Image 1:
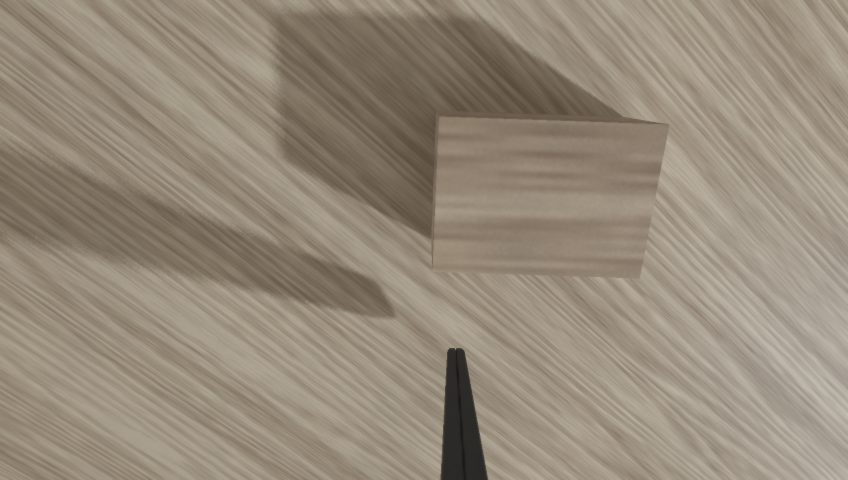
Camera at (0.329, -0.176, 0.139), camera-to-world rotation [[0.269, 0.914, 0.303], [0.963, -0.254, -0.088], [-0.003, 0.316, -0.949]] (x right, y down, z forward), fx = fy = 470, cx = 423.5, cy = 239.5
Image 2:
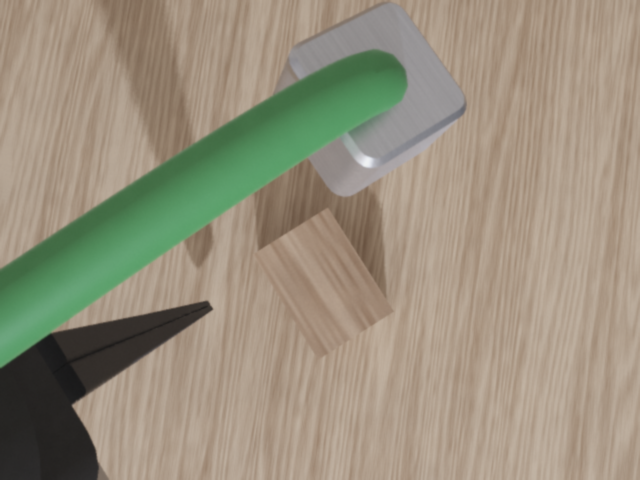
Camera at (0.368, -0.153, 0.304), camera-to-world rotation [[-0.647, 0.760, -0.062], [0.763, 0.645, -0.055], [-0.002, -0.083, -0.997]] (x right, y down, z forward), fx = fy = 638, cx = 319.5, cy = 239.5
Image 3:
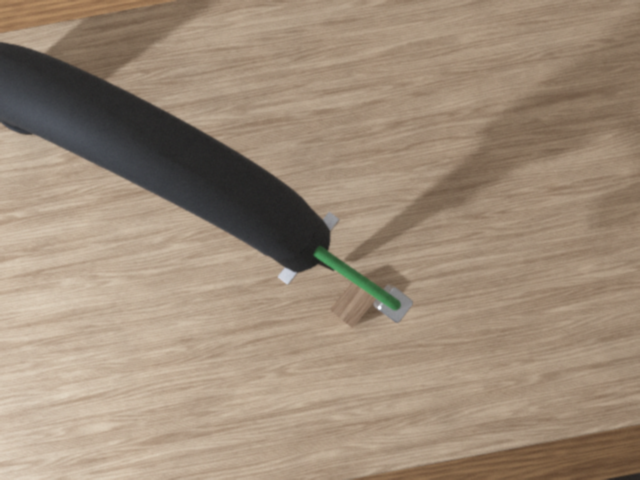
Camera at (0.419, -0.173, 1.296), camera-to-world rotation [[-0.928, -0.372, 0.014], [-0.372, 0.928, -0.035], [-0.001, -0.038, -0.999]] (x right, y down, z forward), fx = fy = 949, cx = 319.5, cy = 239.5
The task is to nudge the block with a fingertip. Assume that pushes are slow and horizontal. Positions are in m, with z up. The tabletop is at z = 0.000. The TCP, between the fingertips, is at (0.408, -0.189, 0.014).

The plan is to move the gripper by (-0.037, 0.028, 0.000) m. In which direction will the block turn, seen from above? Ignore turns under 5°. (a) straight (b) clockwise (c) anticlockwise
a

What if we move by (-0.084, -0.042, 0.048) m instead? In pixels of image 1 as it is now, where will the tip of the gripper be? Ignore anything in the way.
(87, 146)

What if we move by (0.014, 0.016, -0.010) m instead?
(509, 365)
